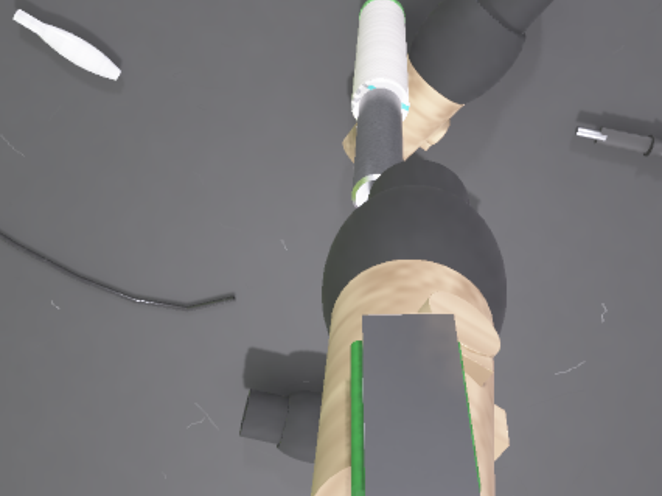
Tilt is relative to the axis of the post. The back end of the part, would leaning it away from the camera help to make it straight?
Yes
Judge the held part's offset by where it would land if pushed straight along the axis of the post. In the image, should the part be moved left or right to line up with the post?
Left
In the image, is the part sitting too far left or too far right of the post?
Right
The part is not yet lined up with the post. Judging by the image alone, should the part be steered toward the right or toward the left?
Toward the left
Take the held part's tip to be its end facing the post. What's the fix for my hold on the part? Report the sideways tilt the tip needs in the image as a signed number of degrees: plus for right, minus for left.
-3.1°
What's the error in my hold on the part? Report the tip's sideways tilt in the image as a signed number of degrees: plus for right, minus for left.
3.1°
